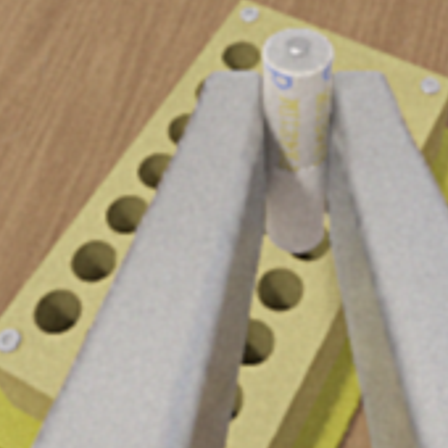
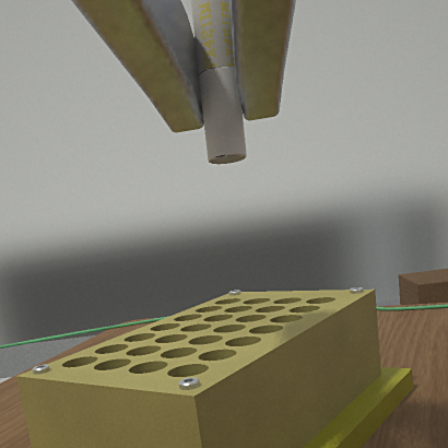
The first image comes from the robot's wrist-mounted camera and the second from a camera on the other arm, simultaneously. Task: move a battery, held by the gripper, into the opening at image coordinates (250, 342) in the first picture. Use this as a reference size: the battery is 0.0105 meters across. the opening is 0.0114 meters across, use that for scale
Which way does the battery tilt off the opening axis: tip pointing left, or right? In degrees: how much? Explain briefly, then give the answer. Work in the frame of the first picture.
Tip at [295, 230]
30 mm back along its center line: [297, 115]
If it were straight, that would be at [296, 136]
The difference has a component of 2.3 px right
At about 6.34 px/mm, that's 2.3 / 6.34 = 0.4 mm
Its tail end leans asin(0.4 / 30) = 1° that way, so its tip points left
Final answer: Left, 1 degree
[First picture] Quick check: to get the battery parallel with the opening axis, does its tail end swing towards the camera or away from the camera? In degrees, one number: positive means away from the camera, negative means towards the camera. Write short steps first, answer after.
If it were straight, the battery would be seen about 28° from end-on
It's seen about 37° from end-on
Its tail end leans 37 - 28 = 9° away from the camera, so its tip points towards the camera
Final answer: -9
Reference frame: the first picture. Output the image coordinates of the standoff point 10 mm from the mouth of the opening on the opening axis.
[248, 324]
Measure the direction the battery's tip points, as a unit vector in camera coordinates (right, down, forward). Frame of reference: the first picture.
[0.00, 0.74, 0.67]
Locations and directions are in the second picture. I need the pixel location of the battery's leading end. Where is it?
[227, 160]
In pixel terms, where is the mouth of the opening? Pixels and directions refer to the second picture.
[217, 354]
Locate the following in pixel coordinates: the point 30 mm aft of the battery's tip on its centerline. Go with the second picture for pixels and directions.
[215, 45]
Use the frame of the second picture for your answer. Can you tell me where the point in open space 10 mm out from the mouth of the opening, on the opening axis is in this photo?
[212, 321]
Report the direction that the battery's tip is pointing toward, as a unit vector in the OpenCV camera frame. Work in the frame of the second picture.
[0.11, 0.99, 0.07]
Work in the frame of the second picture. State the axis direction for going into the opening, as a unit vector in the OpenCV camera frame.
[0.14, 0.97, 0.22]
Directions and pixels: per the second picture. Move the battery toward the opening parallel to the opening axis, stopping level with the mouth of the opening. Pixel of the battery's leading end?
[251, 352]
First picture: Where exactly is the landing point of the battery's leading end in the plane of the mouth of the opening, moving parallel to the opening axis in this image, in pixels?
[294, 344]
